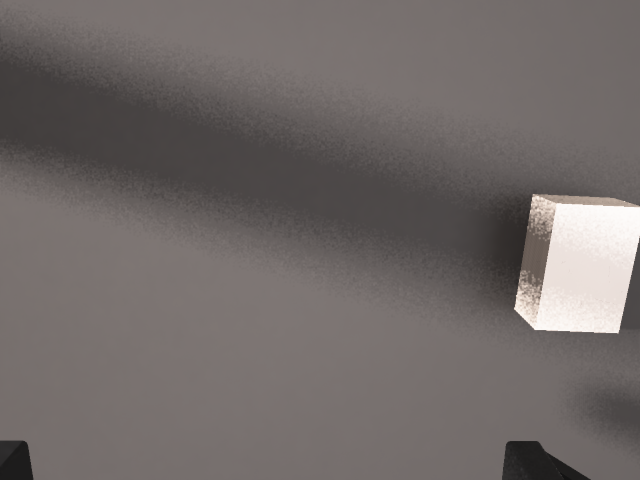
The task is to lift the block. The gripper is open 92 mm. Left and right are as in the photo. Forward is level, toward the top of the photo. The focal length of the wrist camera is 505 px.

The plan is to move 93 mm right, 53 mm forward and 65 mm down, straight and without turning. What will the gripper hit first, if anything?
Nothing
